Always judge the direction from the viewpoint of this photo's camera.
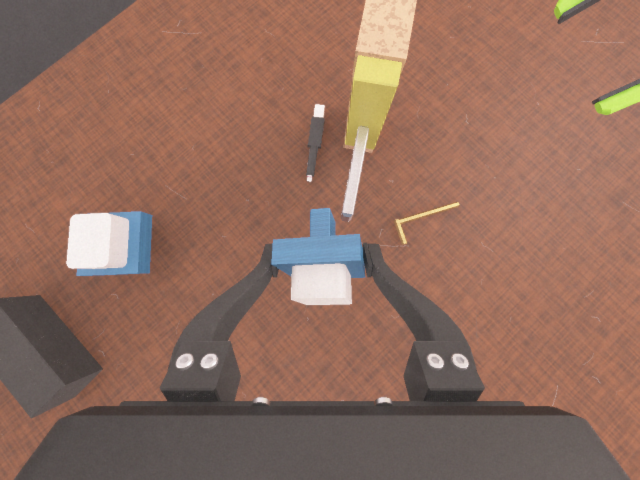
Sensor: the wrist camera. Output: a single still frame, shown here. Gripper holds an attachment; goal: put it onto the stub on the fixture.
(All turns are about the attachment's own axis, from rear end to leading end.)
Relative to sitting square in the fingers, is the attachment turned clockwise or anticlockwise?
Anticlockwise
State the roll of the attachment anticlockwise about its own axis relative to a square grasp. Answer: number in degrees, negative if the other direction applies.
11
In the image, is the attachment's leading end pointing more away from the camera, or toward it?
Away
